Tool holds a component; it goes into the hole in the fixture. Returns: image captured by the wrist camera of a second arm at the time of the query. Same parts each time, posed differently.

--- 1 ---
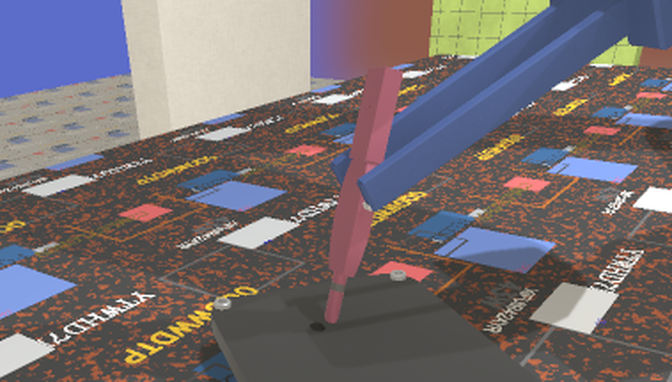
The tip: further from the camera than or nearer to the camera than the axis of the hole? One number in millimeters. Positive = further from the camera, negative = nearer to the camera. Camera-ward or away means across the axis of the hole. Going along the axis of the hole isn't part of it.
1.8
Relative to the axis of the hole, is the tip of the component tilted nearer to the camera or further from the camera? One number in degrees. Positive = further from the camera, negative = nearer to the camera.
-15
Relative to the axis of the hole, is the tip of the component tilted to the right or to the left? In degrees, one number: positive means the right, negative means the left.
-12
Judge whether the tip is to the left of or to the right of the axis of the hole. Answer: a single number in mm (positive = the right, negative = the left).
4.2
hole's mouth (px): [317, 326]

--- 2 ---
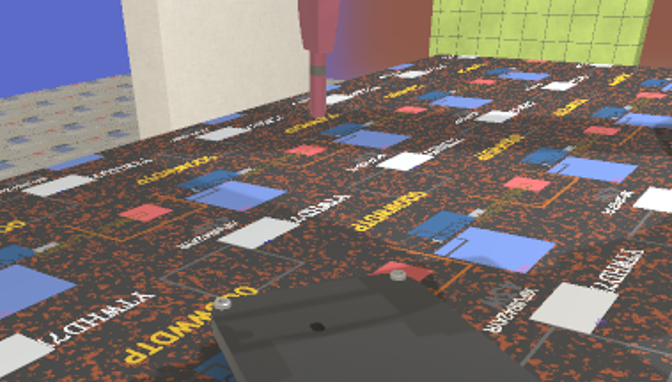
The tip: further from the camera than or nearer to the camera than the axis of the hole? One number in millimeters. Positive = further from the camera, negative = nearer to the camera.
0.0
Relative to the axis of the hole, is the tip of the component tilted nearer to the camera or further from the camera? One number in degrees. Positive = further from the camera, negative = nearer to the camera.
0
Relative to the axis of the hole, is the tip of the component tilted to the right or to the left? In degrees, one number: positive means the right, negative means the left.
0
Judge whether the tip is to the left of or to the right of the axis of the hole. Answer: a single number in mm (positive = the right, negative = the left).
0.0
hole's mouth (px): [317, 326]

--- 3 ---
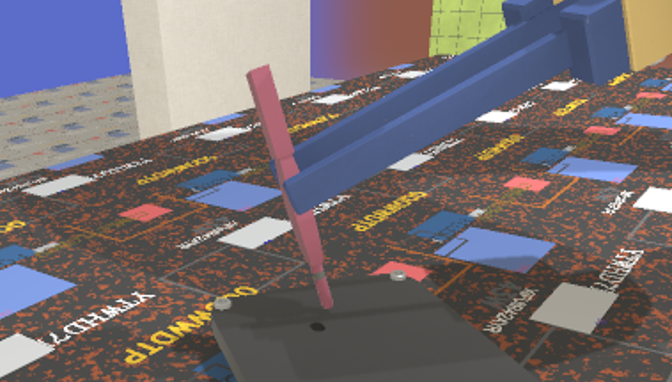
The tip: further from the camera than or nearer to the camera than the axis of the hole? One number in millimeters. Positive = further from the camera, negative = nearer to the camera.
11.2
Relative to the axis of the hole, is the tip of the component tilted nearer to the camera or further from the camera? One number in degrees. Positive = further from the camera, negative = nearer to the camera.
-10
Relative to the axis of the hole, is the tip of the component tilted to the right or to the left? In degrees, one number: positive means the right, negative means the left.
17
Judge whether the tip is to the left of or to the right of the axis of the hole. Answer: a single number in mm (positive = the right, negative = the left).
3.6
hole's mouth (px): [317, 326]

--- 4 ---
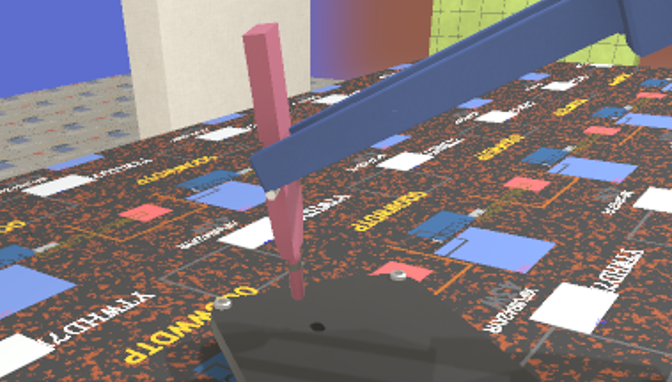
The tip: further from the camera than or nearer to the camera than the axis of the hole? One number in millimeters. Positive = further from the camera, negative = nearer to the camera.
-2.1
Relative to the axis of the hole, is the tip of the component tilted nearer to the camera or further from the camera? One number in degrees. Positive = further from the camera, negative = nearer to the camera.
5
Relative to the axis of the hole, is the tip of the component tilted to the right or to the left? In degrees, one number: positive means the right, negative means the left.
6
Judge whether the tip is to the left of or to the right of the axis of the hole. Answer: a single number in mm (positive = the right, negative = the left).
-5.8
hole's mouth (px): [317, 326]

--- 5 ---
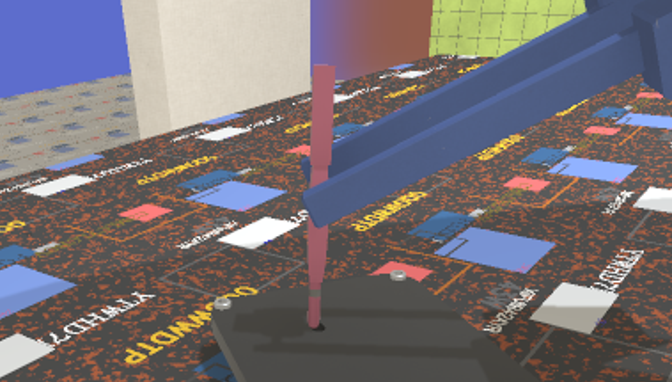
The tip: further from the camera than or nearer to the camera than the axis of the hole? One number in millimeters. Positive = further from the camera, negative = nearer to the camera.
-0.6
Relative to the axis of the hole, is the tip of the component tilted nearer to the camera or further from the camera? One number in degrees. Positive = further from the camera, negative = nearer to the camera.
-7
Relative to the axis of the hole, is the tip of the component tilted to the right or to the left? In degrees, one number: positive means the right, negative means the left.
-2
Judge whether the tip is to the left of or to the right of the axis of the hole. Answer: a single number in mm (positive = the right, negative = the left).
-1.3
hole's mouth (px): [317, 326]

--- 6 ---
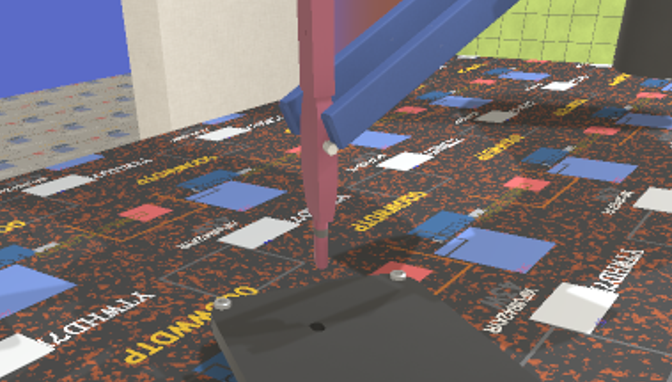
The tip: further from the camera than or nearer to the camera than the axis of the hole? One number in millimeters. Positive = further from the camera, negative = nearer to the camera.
1.9
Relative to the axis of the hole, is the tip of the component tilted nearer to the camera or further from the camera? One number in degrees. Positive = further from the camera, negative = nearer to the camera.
2
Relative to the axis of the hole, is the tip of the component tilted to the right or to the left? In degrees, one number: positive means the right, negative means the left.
2
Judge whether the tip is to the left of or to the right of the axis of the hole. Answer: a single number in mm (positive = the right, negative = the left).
1.2
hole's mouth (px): [317, 326]
